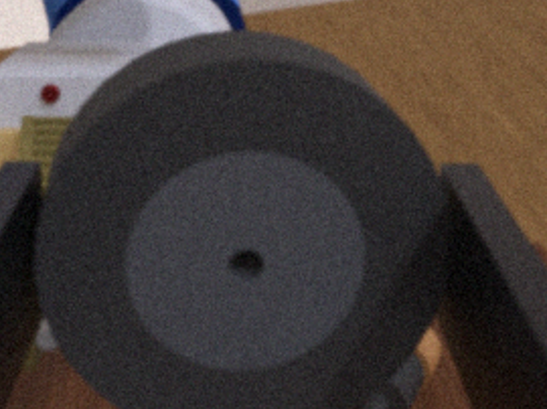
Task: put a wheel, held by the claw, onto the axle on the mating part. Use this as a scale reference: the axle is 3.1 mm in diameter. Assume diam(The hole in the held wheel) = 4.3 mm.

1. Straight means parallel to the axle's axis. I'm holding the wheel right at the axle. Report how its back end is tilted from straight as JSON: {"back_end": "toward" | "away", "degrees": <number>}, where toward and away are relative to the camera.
{"back_end": "away", "degrees": 2.7}

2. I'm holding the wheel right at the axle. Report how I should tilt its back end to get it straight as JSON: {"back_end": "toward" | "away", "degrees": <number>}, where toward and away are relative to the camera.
{"back_end": "toward", "degrees": 2.7}

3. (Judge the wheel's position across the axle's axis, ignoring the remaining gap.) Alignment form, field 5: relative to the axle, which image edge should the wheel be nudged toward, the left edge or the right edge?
Left edge

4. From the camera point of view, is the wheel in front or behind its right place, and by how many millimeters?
In front, 25.5 mm

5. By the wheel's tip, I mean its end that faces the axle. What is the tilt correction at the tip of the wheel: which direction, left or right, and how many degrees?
Right, 5.5°

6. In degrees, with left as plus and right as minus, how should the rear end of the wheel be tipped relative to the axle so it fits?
+5.5°

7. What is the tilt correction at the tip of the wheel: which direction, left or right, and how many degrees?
Right, 5.5°
